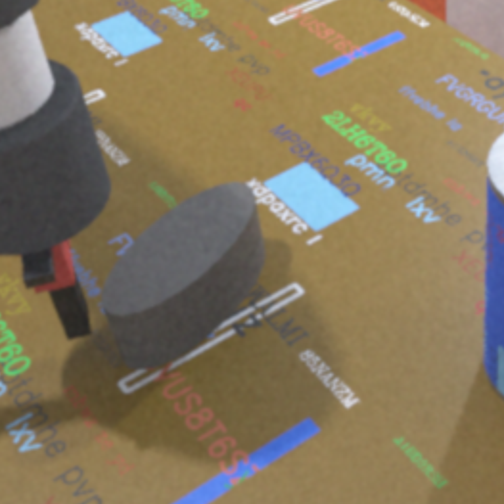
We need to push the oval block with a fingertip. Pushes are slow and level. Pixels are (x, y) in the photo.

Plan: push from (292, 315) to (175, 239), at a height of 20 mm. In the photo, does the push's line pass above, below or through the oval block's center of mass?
Above it

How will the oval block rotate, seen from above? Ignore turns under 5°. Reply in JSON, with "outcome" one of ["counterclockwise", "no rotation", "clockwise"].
{"outcome": "counterclockwise"}
